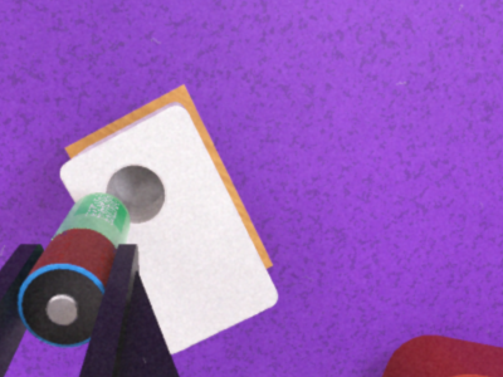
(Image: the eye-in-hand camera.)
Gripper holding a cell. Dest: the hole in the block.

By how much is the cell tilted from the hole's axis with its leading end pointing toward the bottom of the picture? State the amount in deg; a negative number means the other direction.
-2
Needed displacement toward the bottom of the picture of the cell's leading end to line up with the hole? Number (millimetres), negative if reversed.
-4.0
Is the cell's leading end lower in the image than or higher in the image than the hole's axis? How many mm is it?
Lower, 4.0 mm
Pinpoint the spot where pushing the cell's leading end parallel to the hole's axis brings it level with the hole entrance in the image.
(105, 211)
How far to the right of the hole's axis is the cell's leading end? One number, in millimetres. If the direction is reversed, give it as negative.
-7.7
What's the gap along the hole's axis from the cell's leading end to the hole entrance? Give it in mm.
Unclear from nearly end-on: about 8 to 24 mm. A look from the side would settle it.
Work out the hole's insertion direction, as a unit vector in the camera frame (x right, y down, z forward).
[-0.05, -0.30, 0.95]
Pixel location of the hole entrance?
(135, 195)
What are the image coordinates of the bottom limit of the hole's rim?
(136, 224)
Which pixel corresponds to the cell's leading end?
(100, 221)
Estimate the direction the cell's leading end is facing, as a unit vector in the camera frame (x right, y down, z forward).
[-0.05, -0.34, 0.94]
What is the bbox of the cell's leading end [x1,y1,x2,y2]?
[69, 192, 130, 250]
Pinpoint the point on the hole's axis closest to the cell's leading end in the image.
(132, 204)
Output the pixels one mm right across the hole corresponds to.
3.9
